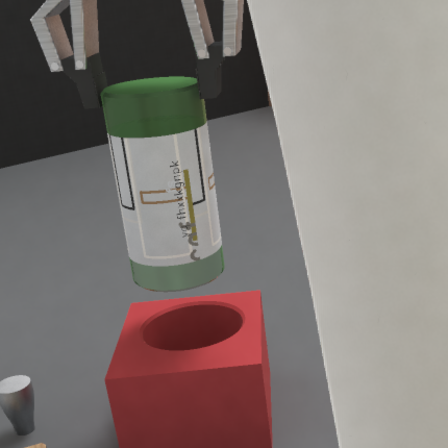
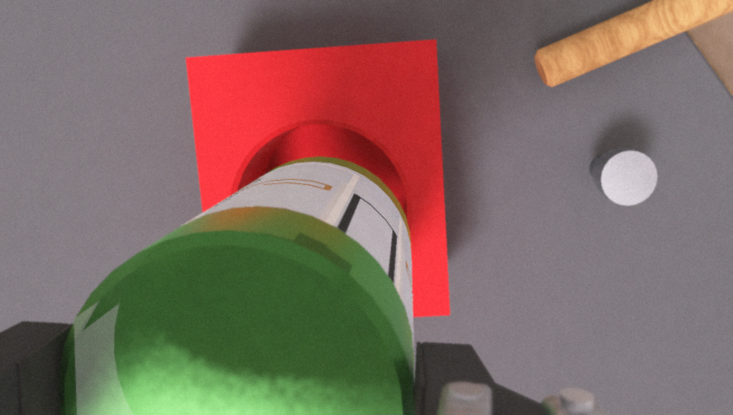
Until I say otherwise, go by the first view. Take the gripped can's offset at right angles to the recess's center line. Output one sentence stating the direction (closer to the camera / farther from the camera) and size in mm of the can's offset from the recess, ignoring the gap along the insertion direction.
The can is 5.8 mm farther from the camera.

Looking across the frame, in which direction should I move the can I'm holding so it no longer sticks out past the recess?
To the right.

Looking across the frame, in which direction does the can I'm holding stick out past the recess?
To the left.

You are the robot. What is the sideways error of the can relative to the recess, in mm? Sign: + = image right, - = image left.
-3.3 mm
